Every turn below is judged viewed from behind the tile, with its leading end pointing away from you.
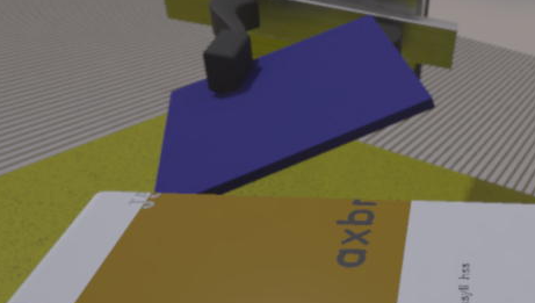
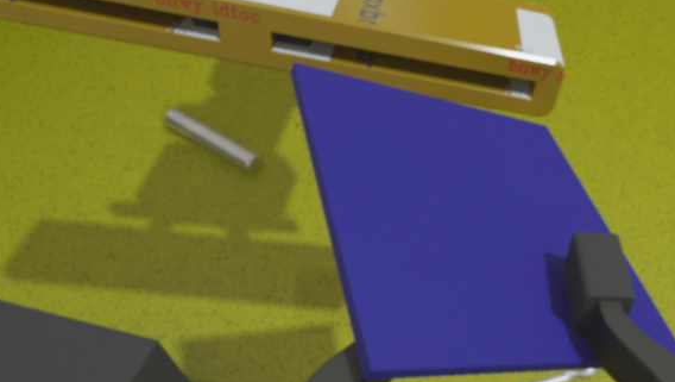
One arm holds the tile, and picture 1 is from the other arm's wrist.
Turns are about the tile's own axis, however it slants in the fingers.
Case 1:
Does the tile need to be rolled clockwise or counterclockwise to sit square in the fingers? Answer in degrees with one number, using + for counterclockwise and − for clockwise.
26

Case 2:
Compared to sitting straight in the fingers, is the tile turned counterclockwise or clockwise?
clockwise
